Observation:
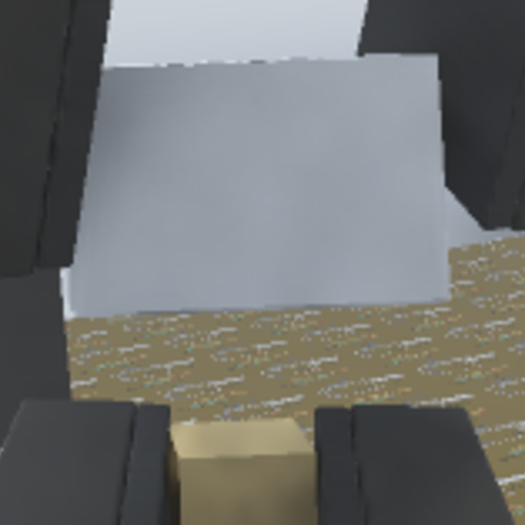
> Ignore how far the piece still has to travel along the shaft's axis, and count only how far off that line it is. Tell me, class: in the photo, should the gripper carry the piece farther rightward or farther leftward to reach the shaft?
It should carry it farther leftward.
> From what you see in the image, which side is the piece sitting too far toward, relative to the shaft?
The right
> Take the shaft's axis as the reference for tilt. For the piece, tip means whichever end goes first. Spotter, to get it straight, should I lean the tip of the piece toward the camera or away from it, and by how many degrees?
Away from the camera, 2°
